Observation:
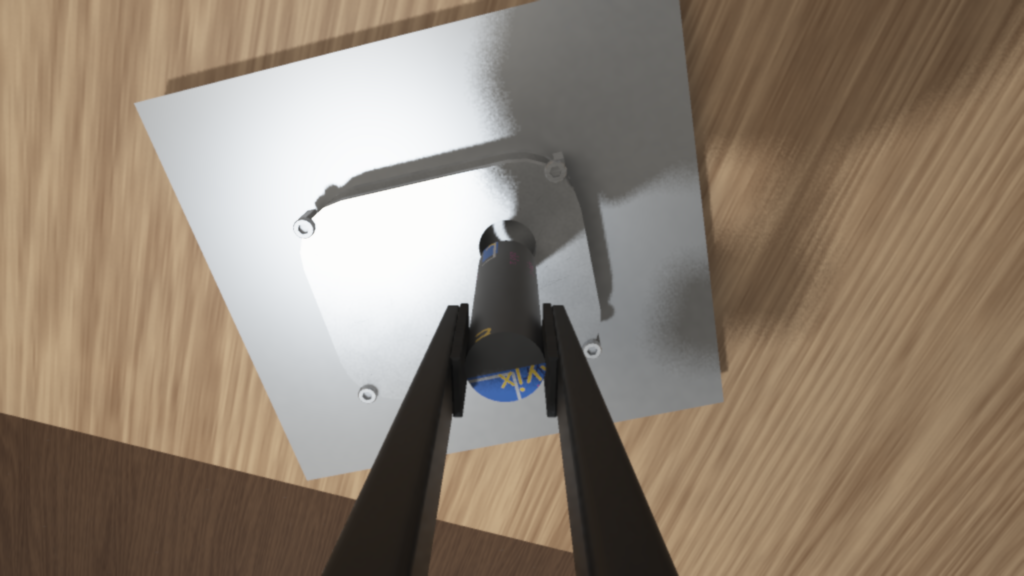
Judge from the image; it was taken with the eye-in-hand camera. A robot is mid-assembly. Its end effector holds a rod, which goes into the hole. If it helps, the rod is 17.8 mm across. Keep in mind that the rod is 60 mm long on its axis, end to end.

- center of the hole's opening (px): (507, 247)
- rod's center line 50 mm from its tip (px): (505, 346)
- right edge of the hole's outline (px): (536, 248)
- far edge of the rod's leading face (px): (506, 293)
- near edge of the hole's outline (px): (508, 219)
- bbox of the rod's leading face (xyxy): [478, 240, 535, 293]
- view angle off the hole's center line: 20°
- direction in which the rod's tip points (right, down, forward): [0.00, -0.40, 0.92]
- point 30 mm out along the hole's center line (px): (506, 284)
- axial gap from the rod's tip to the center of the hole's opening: 10.4 mm
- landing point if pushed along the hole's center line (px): (507, 255)
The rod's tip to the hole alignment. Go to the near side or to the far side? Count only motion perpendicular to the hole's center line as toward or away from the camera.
near side
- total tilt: 0°
